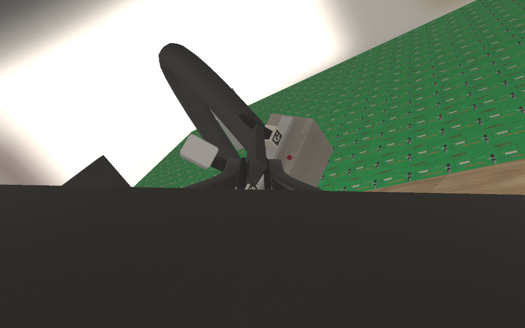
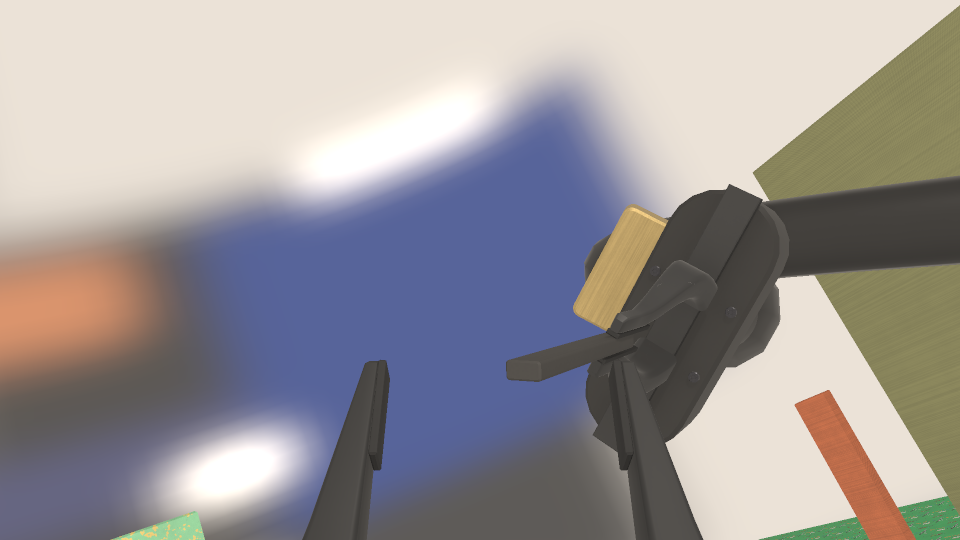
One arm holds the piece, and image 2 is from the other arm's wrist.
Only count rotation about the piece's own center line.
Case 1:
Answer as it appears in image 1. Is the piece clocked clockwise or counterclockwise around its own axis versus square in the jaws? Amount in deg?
29° clockwise
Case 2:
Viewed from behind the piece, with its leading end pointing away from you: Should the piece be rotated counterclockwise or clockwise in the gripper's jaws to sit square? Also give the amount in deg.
29° counterclockwise
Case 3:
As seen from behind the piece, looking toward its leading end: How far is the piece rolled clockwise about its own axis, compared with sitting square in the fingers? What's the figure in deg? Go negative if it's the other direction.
29
